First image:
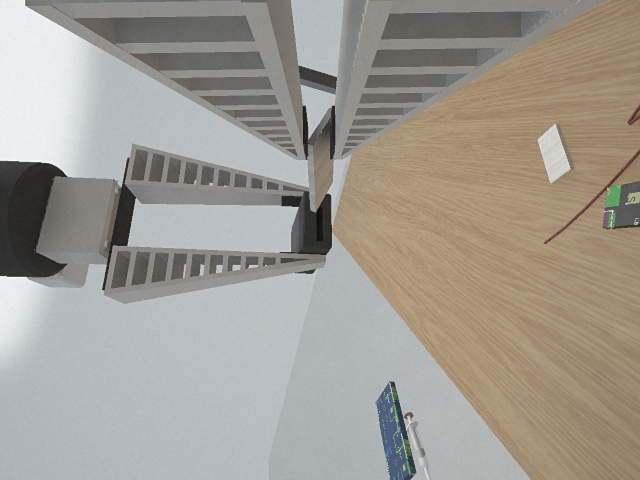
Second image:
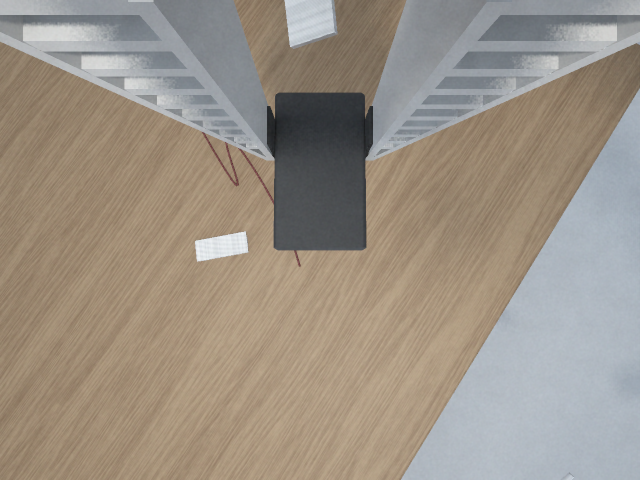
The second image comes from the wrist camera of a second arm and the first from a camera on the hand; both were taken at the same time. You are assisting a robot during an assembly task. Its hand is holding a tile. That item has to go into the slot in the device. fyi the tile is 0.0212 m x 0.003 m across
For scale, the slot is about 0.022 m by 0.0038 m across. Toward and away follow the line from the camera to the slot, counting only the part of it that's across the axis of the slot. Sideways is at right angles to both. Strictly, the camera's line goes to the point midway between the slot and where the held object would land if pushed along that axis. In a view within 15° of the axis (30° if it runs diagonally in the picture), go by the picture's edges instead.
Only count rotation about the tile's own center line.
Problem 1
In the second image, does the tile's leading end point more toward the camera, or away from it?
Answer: Toward
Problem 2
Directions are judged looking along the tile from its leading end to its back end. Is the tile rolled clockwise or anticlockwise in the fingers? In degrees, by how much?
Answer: Anticlockwise, 27°
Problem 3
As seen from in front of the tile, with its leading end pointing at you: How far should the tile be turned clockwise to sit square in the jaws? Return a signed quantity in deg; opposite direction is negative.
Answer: 27
